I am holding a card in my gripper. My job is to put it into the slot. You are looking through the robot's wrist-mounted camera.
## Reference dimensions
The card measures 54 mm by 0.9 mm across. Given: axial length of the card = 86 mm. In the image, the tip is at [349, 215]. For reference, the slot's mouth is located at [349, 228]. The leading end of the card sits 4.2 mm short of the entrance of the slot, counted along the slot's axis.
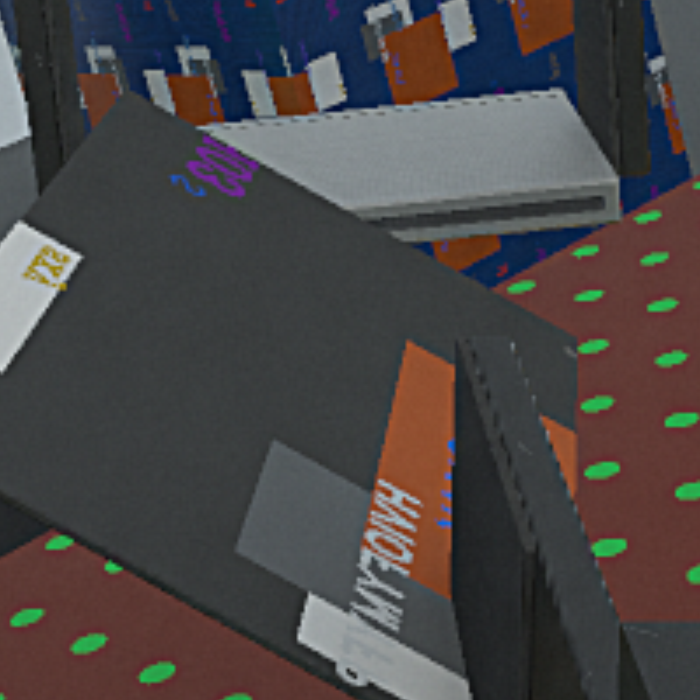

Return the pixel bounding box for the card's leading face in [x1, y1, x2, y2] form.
[134, 93, 566, 337]
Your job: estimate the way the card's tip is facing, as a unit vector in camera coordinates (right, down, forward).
[0.18, -0.27, 0.95]
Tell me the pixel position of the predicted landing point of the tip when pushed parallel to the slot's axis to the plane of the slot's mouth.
[346, 203]
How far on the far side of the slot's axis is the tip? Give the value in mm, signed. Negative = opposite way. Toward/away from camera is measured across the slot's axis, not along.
-3
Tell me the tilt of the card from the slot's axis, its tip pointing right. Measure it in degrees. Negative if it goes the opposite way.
9.8
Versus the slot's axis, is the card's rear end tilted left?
Yes
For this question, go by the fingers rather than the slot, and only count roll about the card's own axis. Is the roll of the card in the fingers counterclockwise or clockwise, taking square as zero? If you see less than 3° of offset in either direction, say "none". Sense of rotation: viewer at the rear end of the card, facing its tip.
Clockwise
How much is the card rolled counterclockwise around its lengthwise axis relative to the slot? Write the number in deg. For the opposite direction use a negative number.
-33.5
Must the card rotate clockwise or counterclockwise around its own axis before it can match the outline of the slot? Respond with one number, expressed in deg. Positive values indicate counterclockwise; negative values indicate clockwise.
33.5
